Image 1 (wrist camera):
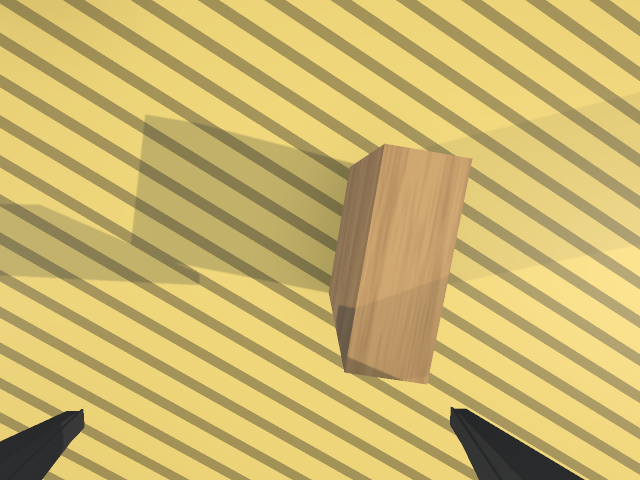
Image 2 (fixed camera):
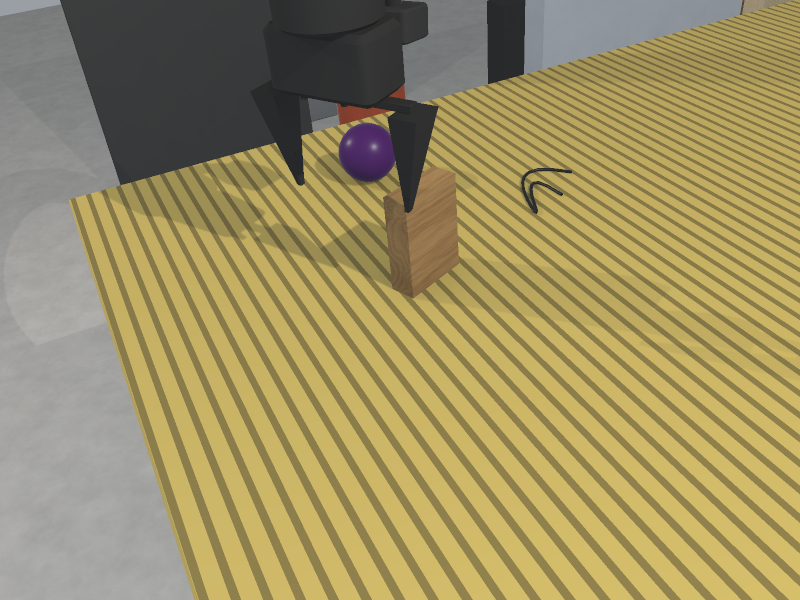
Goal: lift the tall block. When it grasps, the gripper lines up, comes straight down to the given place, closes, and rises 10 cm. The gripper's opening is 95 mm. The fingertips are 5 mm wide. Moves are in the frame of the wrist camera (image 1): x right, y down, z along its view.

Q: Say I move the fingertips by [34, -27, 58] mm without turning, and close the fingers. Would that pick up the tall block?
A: Yes.

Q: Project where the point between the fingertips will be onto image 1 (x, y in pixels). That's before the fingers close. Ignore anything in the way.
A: [370, 286]
